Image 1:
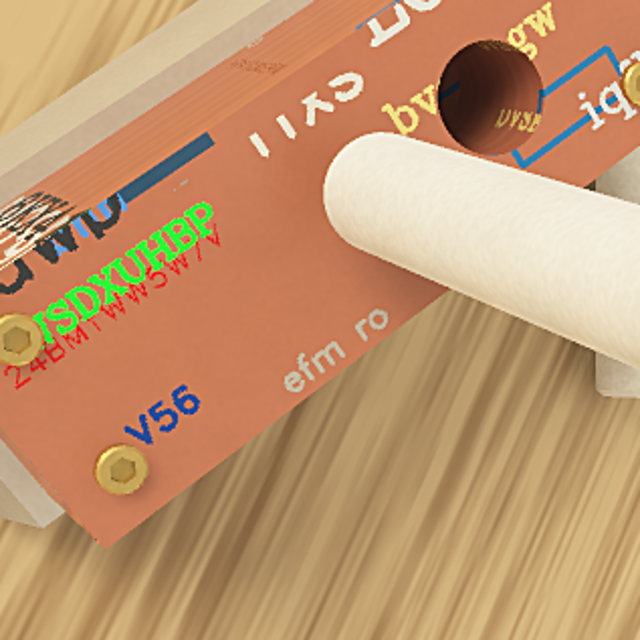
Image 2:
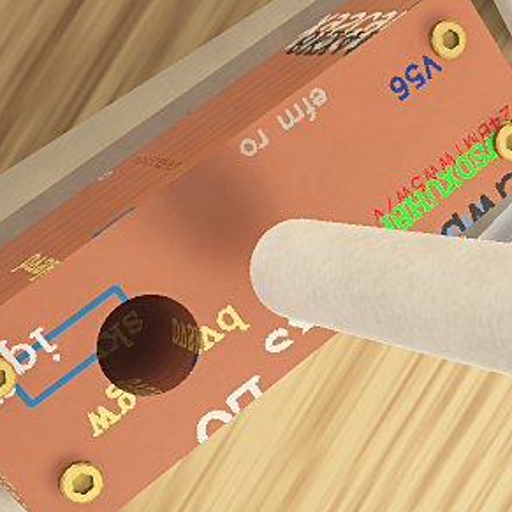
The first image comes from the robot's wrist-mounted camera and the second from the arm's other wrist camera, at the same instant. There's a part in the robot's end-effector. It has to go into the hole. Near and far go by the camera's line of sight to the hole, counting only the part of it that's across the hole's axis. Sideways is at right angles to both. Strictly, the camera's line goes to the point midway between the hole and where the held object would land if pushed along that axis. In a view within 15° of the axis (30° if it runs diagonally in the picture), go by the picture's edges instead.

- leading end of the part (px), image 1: (382, 193)
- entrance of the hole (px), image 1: (491, 98)
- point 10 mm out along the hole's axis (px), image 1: (534, 103)
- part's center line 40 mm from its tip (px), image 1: (578, 263)
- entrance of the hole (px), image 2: (149, 345)
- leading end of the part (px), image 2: (299, 269)
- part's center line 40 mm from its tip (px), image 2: (457, 298)
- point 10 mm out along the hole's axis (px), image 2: (178, 359)
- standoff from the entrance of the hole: 8 mm
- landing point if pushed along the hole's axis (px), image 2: (272, 261)
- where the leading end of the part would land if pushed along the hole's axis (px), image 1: (352, 185)
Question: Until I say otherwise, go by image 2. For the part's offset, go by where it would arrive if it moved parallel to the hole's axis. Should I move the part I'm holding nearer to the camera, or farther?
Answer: I should move it nearer.
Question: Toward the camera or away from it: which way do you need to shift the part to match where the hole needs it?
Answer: Toward
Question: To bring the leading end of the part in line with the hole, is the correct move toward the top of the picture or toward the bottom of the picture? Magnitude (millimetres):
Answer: down, 14 mm
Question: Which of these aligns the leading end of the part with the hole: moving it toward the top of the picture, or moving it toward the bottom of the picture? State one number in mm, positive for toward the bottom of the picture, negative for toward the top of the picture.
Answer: 14
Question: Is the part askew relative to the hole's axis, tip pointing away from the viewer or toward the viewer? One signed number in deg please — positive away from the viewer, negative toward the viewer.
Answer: 2
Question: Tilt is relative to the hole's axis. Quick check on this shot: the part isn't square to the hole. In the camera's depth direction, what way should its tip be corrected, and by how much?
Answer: Toward the camera, 2°
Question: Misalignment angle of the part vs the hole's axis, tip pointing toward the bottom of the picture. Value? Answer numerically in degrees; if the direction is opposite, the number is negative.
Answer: 2
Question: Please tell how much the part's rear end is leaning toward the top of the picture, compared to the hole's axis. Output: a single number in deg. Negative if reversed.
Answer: 2
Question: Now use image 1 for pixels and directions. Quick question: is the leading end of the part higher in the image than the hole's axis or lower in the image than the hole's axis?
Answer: lower
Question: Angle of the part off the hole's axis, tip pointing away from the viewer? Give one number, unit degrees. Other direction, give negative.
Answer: -1
